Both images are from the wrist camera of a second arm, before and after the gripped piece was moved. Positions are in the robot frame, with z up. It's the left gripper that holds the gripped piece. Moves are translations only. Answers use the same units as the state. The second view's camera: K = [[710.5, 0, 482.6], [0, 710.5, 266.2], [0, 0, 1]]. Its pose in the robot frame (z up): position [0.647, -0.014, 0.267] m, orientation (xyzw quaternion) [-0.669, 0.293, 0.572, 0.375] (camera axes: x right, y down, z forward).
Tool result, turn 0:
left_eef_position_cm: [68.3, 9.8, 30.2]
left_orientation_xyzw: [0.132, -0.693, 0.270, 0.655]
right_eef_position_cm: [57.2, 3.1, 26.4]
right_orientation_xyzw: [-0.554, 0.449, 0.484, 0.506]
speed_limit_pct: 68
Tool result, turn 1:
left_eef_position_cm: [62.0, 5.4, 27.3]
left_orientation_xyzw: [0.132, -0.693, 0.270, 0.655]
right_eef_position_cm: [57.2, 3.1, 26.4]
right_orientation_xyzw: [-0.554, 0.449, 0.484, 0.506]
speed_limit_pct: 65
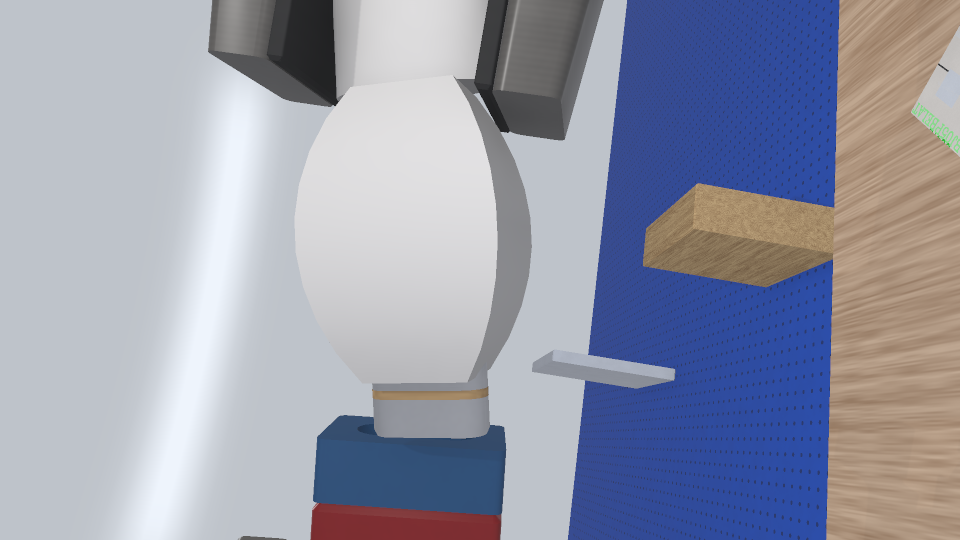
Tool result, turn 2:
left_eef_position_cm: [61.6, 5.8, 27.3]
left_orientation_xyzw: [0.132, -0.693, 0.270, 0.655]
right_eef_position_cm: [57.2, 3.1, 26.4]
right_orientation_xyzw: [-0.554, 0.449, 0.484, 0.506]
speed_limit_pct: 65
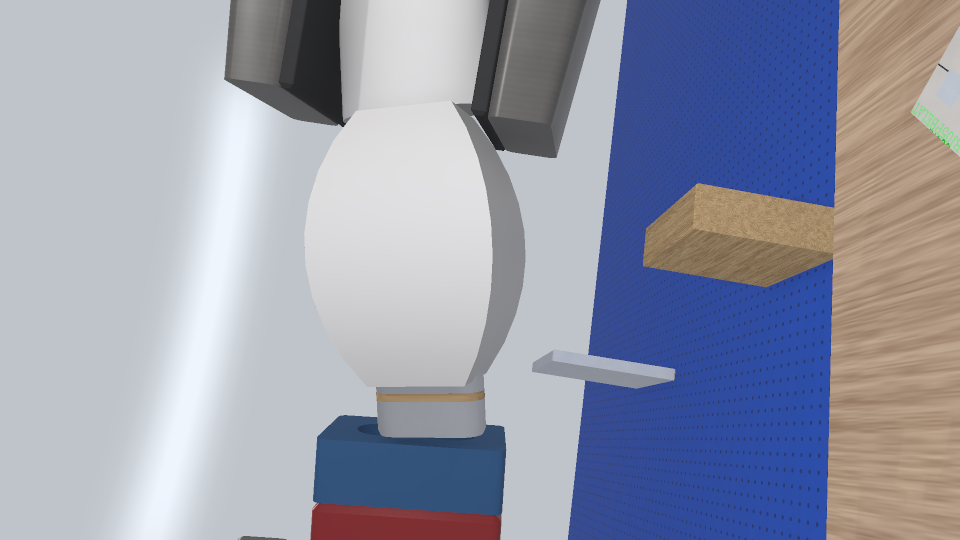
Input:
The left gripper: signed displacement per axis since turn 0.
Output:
[-6.7, -4.0, -2.9]
